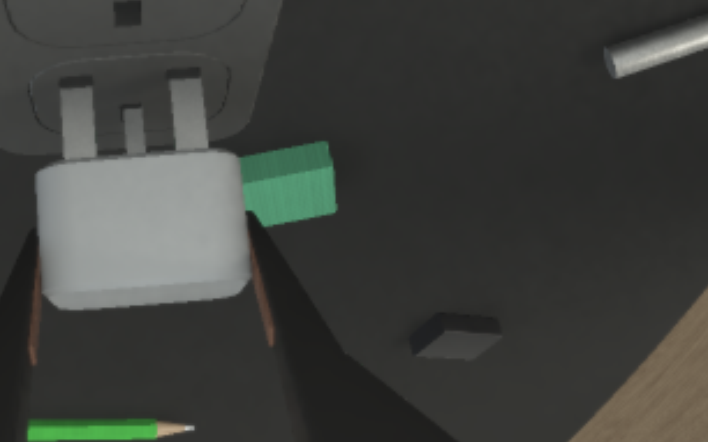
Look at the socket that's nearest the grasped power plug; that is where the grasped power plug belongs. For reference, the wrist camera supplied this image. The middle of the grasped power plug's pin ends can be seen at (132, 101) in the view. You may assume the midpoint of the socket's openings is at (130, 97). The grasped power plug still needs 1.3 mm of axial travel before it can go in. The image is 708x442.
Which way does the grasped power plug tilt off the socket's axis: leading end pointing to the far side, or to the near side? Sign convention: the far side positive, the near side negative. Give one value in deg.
-5.7

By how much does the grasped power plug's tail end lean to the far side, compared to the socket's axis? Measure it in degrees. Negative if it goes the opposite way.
+5.7

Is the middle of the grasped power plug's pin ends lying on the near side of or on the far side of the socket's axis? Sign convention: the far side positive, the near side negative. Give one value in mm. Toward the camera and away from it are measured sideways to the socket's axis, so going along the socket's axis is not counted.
-0.9
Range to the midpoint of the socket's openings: 18.2 cm
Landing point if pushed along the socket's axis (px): (131, 95)
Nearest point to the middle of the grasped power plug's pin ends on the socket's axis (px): (130, 103)
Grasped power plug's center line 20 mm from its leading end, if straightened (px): (139, 188)
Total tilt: 5.8°
